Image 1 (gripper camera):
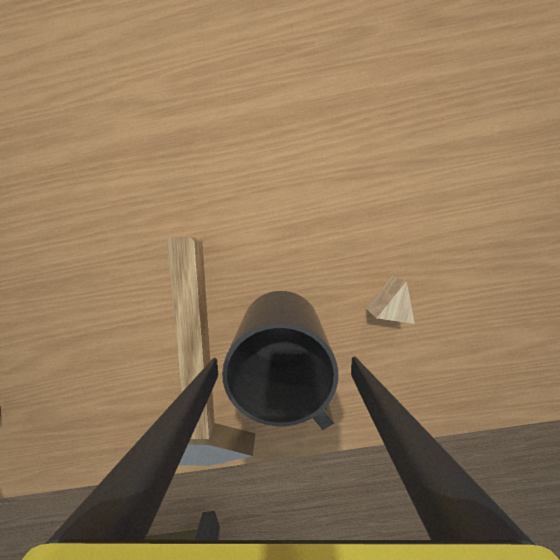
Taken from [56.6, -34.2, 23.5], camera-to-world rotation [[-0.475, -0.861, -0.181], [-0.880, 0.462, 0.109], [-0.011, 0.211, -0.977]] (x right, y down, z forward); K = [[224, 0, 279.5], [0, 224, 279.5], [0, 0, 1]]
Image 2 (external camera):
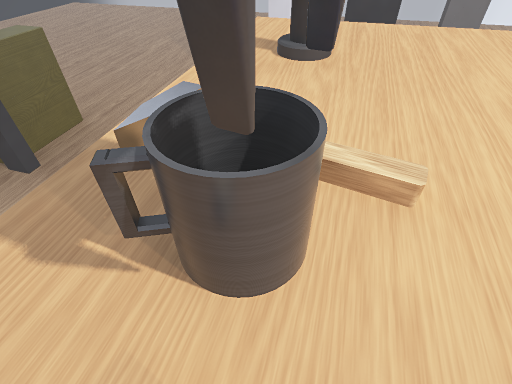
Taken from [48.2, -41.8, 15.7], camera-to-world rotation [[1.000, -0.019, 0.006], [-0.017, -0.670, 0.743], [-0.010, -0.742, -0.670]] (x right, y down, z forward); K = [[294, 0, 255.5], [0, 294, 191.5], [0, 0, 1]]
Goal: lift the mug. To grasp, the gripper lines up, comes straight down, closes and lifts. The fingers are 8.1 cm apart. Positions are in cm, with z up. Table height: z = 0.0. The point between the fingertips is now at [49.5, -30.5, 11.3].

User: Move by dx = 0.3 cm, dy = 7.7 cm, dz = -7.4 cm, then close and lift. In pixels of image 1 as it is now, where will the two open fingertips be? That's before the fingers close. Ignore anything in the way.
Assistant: [170, 352] and [253, 352]

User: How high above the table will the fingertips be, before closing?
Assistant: 3.9 cm

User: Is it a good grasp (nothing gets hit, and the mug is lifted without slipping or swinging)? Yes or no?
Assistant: Yes

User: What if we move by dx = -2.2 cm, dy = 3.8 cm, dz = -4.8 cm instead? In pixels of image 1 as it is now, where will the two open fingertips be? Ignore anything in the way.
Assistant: [209, 372] and [303, 371]

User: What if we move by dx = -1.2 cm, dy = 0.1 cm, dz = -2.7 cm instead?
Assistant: [235, 359] and [346, 358]

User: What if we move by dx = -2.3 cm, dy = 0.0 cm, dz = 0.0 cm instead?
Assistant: [237, 395] and [366, 394]

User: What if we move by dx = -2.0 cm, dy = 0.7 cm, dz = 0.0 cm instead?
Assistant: [225, 396] and [355, 395]

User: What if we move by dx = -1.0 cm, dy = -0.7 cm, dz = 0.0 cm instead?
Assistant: [236, 374] and [369, 373]

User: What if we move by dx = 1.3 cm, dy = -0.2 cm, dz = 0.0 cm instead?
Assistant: [209, 348] and [345, 347]

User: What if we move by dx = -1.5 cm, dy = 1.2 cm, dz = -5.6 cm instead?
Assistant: [233, 348] and [326, 347]

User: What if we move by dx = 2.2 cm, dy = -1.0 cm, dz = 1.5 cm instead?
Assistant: [203, 341] and [359, 340]
